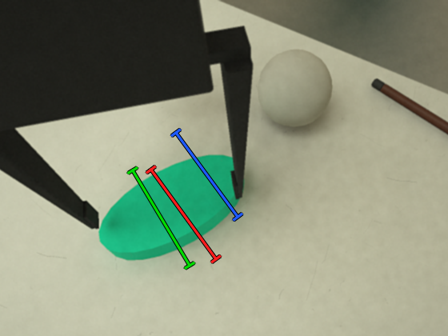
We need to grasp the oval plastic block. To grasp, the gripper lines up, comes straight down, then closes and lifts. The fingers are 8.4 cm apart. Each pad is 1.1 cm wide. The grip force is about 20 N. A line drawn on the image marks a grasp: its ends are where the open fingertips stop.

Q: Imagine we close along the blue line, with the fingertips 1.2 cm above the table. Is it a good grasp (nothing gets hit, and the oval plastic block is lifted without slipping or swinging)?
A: Yes.
